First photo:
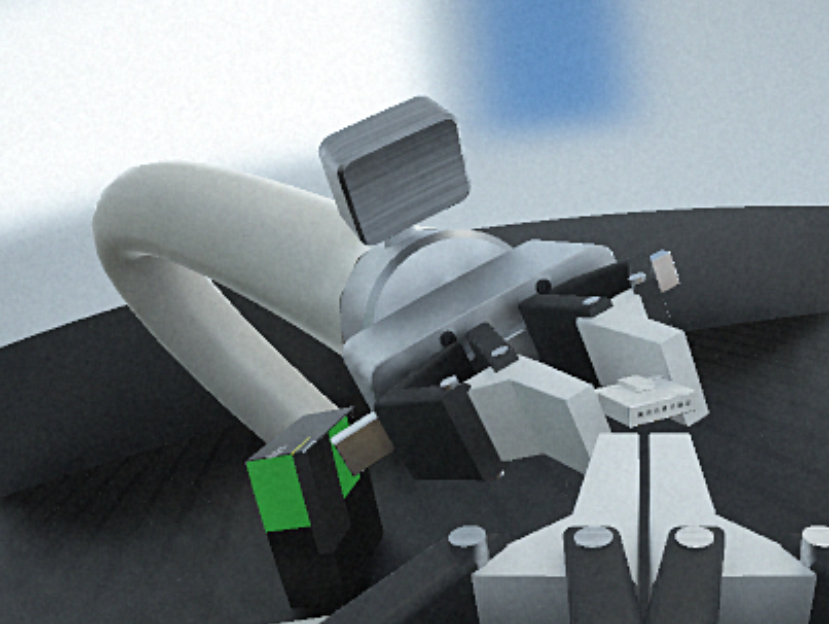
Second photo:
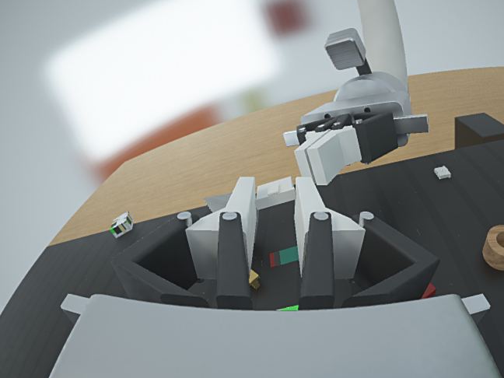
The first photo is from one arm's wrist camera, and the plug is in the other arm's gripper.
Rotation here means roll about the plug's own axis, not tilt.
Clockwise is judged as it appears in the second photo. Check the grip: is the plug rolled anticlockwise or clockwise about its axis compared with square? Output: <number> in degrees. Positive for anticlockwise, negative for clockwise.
+18.2

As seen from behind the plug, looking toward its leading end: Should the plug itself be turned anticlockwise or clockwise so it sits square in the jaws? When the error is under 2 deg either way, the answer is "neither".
clockwise

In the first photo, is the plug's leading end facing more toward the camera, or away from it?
toward

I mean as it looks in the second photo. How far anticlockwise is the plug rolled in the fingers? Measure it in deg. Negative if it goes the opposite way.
+18.2
